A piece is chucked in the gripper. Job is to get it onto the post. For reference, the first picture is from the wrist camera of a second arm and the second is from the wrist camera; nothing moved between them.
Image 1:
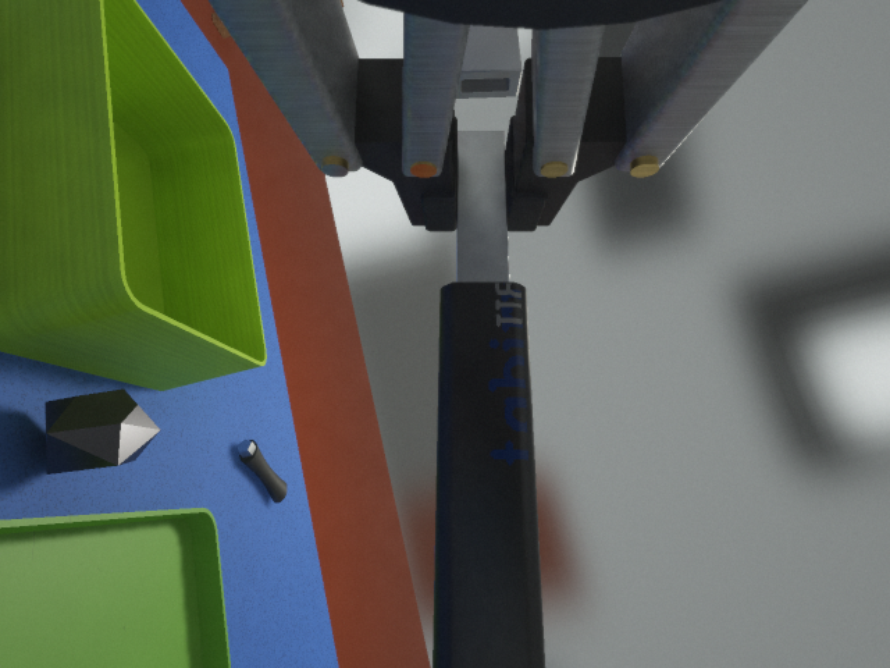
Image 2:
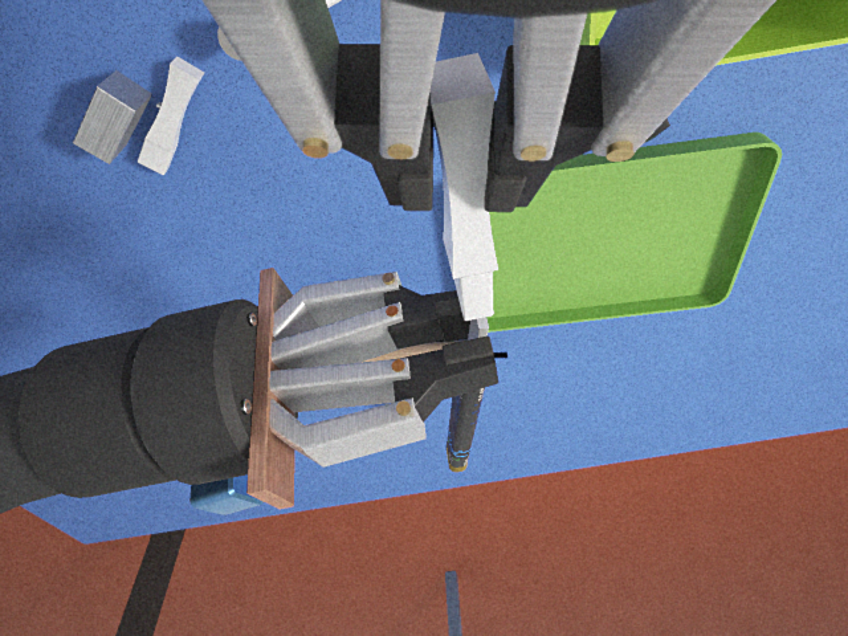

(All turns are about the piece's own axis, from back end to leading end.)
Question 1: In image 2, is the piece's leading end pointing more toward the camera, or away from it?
Away
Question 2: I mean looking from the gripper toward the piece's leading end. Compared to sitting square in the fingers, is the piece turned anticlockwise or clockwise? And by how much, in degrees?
10° anticlockwise
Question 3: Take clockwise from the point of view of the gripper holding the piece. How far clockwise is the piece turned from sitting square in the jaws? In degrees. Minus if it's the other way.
-10
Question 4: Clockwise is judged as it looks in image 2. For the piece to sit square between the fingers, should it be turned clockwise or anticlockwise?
Clockwise
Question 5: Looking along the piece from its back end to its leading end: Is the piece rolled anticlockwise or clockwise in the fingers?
Anticlockwise
